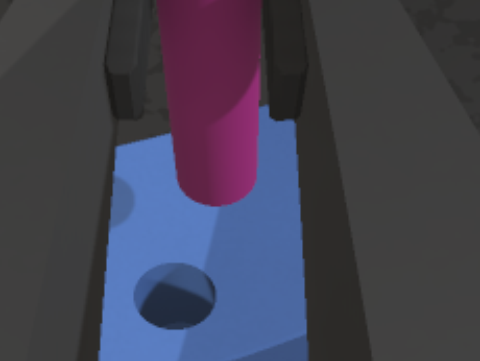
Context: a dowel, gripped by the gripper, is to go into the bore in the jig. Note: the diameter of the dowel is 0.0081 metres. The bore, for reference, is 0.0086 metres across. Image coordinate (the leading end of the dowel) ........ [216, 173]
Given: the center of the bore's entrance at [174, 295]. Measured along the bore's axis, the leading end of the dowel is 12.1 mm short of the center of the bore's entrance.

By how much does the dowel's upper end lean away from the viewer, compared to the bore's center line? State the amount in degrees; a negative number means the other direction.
0

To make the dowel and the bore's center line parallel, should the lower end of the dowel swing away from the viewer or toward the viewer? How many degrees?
0°

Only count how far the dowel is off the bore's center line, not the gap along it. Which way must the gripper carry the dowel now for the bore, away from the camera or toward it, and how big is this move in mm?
Toward the camera, 9.4 mm.

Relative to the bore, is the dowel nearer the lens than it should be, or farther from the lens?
Farther
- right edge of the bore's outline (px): [216, 294]
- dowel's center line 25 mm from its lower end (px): [209, 14]
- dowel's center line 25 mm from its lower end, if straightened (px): [219, 14]
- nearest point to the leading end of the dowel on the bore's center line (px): [170, 253]
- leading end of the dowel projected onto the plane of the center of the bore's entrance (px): [215, 224]
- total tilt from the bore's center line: 2°
